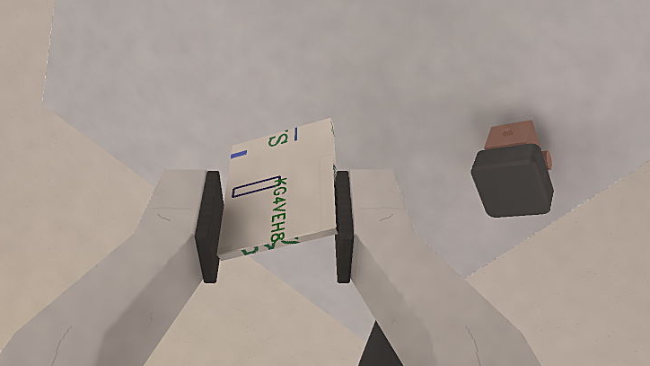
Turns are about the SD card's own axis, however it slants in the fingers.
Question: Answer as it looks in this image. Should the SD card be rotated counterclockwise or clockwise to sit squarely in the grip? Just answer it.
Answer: Clockwise
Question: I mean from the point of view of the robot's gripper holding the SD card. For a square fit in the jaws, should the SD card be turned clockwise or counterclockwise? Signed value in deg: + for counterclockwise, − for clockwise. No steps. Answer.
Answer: -20
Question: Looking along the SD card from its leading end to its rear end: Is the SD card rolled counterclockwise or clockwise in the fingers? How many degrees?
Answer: 20° clockwise
